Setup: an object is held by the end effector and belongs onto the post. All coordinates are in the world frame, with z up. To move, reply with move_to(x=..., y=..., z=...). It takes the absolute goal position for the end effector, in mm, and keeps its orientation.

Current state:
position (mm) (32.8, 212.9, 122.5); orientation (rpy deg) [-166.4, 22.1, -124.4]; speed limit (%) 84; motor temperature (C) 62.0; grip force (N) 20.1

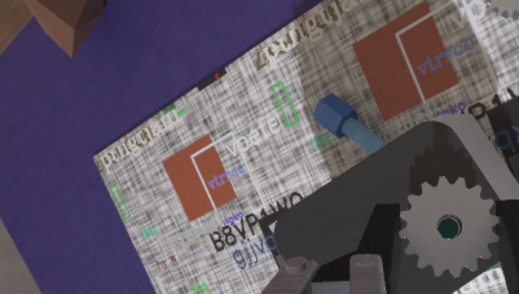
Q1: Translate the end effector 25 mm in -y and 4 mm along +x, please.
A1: move_to(x=36.8, y=187.9, z=122.5)
